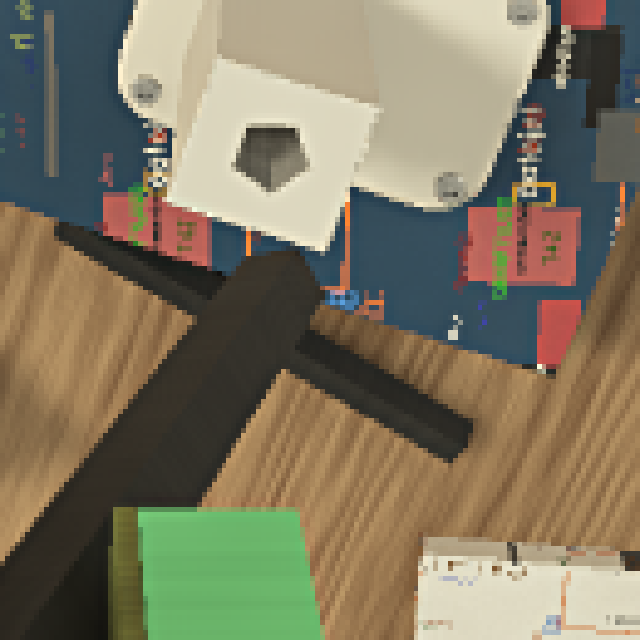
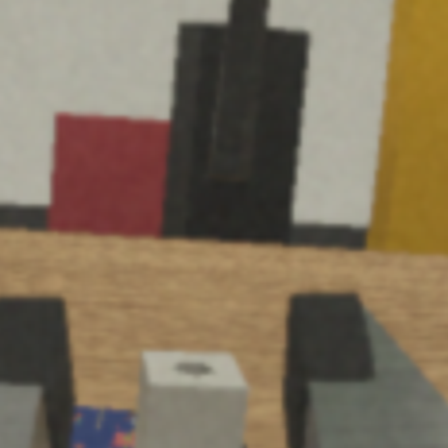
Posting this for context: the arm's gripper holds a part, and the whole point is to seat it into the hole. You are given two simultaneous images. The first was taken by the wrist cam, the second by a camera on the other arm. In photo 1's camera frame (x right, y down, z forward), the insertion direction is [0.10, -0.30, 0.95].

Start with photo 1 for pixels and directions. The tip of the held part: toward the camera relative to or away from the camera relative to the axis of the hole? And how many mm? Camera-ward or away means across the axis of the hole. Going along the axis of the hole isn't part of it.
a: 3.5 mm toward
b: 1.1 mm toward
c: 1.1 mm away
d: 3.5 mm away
a
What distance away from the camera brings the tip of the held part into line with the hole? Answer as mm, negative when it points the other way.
3.5
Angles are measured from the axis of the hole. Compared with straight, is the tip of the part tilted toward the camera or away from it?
The tip is tilted 9° away from the camera.
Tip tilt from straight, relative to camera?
9° away from the camera.
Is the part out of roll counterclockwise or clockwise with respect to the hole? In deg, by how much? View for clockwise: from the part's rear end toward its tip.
counterclockwise, 15°
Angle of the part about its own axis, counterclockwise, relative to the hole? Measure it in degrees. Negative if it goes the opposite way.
15
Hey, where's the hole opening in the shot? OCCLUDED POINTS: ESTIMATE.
(271, 157)
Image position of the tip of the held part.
(280, 287)
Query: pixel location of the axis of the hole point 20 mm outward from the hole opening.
(272, 222)
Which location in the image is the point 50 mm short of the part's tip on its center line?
(150, 475)
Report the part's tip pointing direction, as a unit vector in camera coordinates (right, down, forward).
[0.31, -0.14, 0.94]
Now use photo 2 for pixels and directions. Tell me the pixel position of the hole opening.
(193, 368)
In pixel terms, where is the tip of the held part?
(227, 177)
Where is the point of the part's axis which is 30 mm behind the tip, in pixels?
(243, 44)
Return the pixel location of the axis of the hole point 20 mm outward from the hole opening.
(201, 282)
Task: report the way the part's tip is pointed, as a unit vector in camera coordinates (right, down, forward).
[-0.13, 0.99, -0.05]
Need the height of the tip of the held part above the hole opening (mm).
43.7 mm
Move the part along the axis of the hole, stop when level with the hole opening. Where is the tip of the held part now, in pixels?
(208, 367)
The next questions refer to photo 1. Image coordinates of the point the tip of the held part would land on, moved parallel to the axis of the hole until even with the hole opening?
(277, 132)
